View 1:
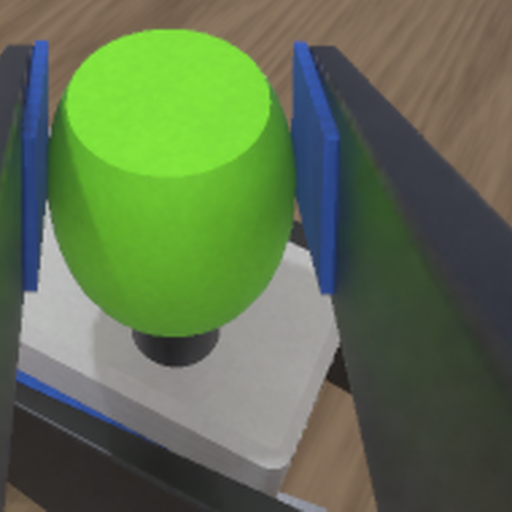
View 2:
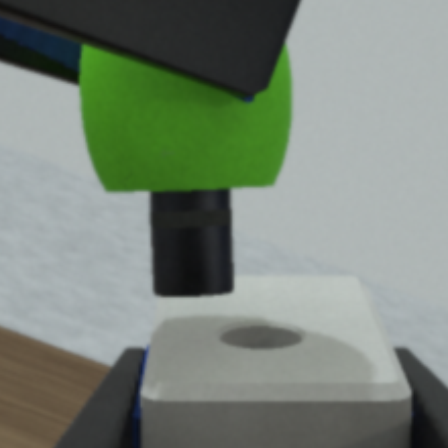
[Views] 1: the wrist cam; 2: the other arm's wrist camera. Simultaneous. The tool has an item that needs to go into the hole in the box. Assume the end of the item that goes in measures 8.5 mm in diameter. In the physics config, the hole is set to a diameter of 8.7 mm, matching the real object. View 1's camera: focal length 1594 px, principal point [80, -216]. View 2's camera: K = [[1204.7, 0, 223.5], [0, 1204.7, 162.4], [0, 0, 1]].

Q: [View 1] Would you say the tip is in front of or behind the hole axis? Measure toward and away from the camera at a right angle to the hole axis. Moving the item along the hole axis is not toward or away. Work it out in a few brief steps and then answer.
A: View 1: tip at [175, 331], hole at [181, 301]
View 2: tip at [193, 293], hole at [260, 334]
Let g be the gap along the axis, d the offset away from view 1's camera, and s the offset to the right in view 1
s ≈ 0.3 mm
In view 1 it looks -2.8 mm out along the axis: 0.6 g + 0.8 d = -2.8
In view 2 it looks 4.1 mm out along the axis: 0.95 g + 0.06 d - 0.31 s = 4.1
Solving: g = 4.9 mm, d = -7.1 mm
=> In front
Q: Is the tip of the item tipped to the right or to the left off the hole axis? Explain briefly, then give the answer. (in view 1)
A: Tip at [175, 331]
30 mm back along its center line: [168, 107]
If it were straight, that would be at [236, 122]
The difference has a component of 69.4 px to the left
At about 11.89 px/mm, that's 69.4 / 11.89 = 5.8 mm
Its tail end leans asin(5.8 / 30) = 11° that way, so its tip points to the right
=> Right
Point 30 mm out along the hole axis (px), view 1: [239, 101]
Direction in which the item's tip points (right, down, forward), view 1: [0.06, 0.83, 0.56]
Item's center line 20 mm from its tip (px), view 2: [186, 100]
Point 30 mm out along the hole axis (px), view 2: [262, 49]
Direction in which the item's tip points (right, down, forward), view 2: [0.04, 1.00, -0.02]
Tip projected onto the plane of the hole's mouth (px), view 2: [194, 338]
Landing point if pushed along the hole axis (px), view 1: [167, 360]
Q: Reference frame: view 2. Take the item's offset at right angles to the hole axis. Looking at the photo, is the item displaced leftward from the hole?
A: Yes
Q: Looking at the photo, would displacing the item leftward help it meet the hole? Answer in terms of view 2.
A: No
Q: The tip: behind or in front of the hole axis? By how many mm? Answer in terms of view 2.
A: In front, 1.5 mm
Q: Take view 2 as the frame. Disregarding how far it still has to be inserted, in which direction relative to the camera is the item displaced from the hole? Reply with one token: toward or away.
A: toward
